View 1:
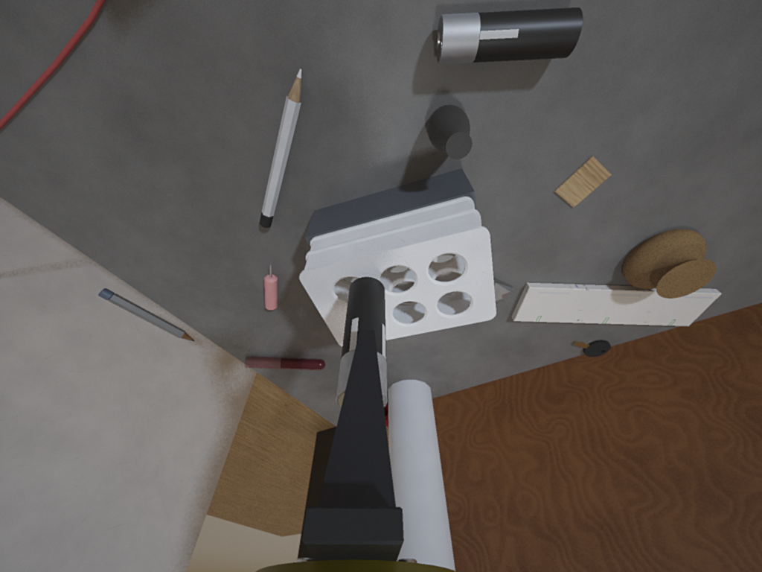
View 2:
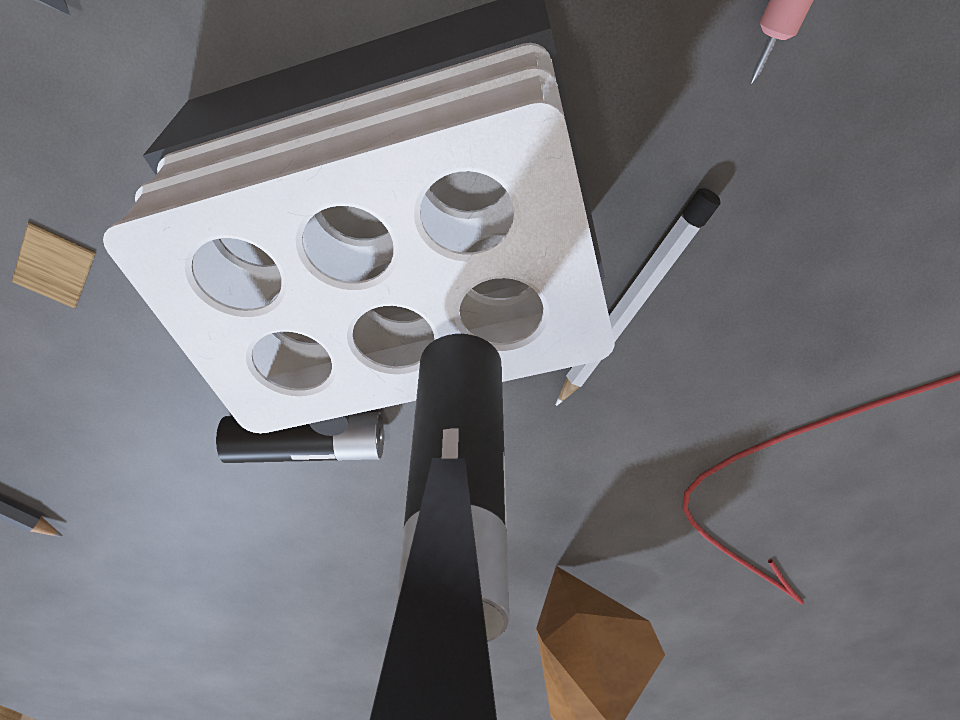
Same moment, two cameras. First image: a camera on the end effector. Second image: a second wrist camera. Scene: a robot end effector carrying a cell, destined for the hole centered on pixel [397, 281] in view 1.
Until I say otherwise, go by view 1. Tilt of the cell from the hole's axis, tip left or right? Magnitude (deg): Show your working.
Tip at (367,290)
20 mm back along its center line: (365,314)
If it were straight, that would be at (365,315)
The difference has a component of 0.1 px right
At about 1.87 px/mm, that's 0.1 / 1.87 = 0.1 mm
Its back end leans asin(0.1 / 20) = 0° that way
Answer: 0°

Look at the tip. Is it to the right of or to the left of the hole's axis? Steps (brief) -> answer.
Tip at (367,290), hole at (397,281)
Gap along the axis ≈ 9.0 mm
Pushed straight in, it lands at (367,280)
Its miss has a component of 30.0 px left
Scale that way ≈ 1.65 px/mm
Offset = 30.0 / 1.65 = 18.2 mm
Answer: Left
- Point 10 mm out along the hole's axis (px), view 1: (398,292)
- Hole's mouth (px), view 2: (393,340)
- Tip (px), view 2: (460,363)
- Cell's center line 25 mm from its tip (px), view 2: (458,437)
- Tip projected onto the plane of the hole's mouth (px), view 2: (461,341)

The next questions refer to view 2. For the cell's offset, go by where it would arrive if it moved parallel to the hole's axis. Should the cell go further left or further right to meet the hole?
left
